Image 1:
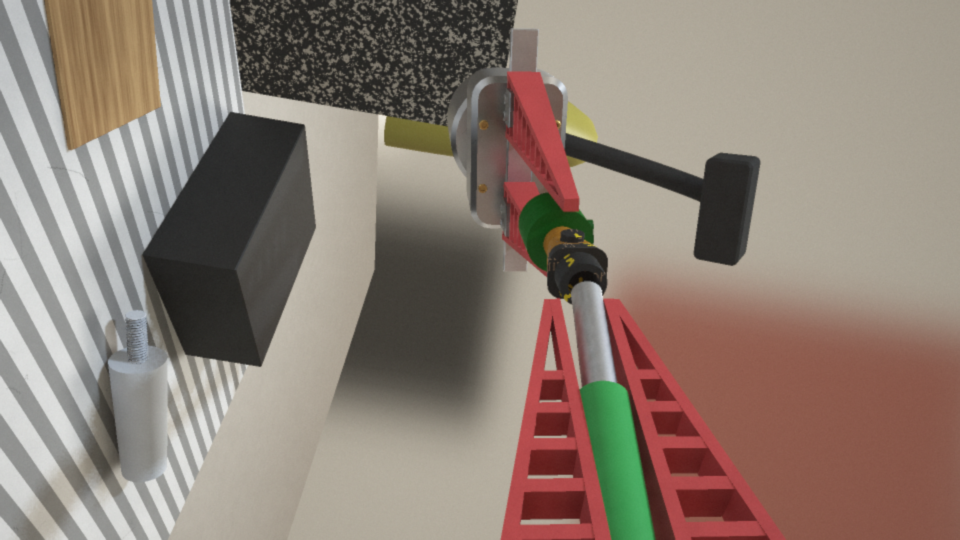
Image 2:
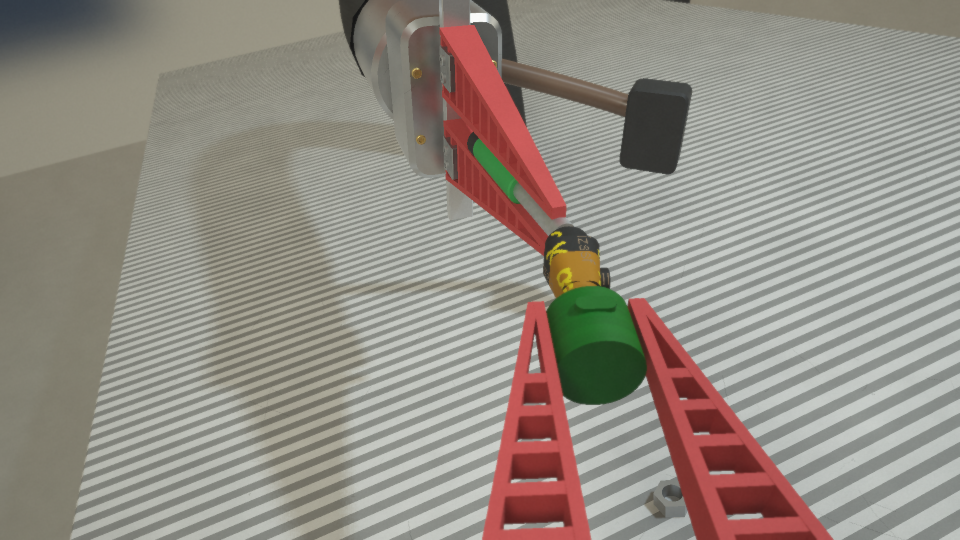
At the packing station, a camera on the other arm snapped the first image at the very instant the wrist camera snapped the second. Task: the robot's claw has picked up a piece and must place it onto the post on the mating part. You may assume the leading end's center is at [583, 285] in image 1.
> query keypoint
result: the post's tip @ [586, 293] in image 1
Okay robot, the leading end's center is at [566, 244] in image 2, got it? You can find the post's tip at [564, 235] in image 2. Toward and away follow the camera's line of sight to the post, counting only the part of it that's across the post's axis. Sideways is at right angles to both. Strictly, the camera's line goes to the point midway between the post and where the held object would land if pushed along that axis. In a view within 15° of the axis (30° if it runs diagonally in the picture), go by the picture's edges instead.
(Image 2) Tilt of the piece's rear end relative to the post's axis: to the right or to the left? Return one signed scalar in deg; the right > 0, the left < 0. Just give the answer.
-16
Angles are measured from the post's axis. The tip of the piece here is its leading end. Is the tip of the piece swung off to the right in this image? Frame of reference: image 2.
Yes.
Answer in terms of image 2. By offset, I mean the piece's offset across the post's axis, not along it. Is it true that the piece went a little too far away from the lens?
No
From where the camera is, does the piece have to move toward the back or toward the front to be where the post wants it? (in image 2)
back
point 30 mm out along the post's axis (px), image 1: [577, 233]
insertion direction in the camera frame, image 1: [-0.04, 0.62, -0.78]
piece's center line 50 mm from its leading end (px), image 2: [595, 353]
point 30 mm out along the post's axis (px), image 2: [605, 280]
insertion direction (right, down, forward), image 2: [-0.30, -0.50, 0.81]
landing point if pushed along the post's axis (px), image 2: [559, 236]
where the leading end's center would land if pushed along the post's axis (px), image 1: [585, 298]
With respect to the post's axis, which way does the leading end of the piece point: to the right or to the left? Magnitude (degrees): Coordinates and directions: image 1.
right, 9°
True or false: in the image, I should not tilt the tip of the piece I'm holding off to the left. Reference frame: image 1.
False
